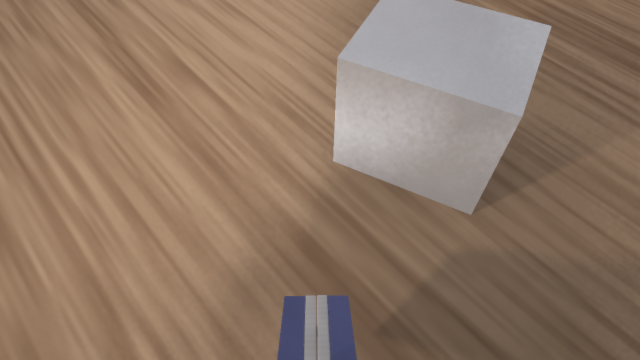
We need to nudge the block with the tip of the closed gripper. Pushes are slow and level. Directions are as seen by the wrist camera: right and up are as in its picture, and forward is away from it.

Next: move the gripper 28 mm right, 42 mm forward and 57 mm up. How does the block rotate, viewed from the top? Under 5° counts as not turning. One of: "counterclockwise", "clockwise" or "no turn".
clockwise
